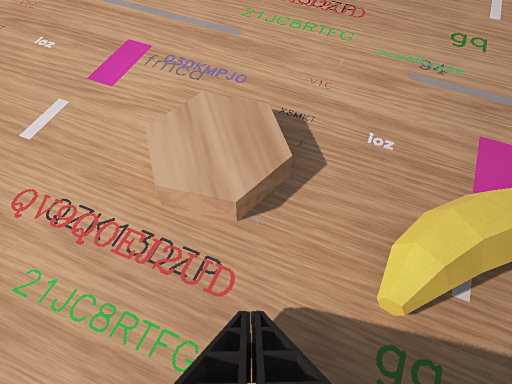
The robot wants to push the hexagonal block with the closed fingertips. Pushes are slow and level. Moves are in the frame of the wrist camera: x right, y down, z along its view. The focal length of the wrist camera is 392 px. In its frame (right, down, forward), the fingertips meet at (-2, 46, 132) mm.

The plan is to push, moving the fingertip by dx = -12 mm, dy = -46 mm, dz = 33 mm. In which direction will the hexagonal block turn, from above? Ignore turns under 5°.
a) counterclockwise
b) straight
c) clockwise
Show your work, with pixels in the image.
The push goes from (251, 329) to (223, 192).
In the image, it goes mostly up.
The center of mass is at (217, 152).
The push's line passes through the center of mass.
Pushing up, through the center of mass, slides it with almost no turn.
Answer: b

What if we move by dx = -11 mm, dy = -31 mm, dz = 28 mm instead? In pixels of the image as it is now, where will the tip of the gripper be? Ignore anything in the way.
(224, 230)

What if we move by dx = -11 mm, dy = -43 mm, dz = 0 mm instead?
(219, 203)
